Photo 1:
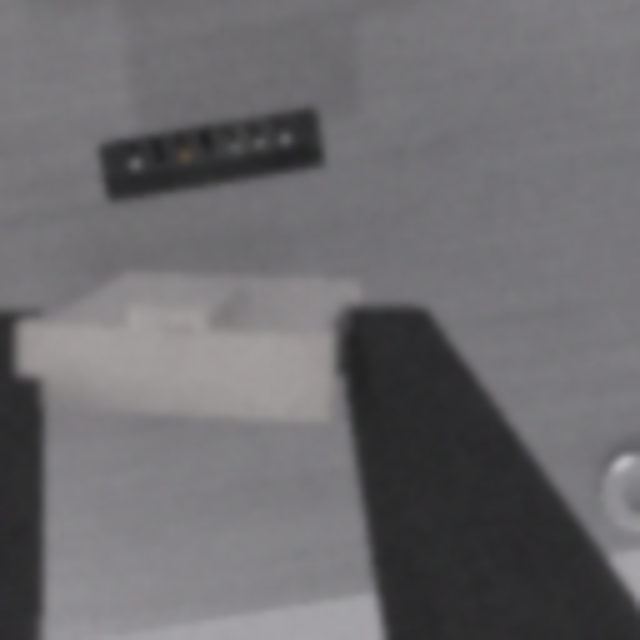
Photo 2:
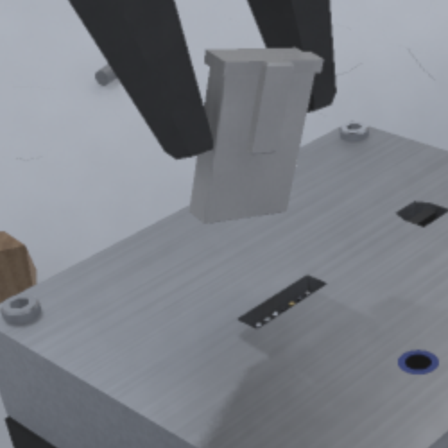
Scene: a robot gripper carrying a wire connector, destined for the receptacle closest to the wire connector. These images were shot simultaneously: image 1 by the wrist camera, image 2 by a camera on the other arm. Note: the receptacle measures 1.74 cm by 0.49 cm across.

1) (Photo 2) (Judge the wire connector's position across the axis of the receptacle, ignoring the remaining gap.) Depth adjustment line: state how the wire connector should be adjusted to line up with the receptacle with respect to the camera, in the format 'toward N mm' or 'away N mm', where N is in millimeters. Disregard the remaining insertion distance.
toward 6.6 mm
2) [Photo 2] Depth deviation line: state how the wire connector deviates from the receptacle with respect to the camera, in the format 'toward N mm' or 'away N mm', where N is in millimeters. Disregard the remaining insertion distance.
away 6.6 mm
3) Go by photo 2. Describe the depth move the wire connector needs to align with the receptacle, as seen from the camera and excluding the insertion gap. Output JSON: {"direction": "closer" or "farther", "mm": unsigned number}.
{"direction": "closer", "mm": 6.6}
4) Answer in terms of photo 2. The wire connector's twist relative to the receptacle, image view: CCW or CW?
CW
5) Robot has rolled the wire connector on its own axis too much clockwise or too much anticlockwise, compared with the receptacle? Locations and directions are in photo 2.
clockwise
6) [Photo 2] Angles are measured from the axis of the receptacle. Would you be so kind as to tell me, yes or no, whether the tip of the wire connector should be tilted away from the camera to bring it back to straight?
Yes
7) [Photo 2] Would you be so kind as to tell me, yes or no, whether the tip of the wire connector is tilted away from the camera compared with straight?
No
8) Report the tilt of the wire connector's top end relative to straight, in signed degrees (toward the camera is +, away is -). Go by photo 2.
-3°
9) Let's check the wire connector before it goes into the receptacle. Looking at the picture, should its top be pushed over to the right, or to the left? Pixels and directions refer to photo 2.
Left
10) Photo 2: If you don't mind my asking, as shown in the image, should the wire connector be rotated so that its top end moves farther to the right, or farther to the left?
Its top end should move 15° farther to the left.
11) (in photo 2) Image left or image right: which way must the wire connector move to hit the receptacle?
Image right
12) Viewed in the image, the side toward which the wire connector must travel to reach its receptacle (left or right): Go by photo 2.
Right
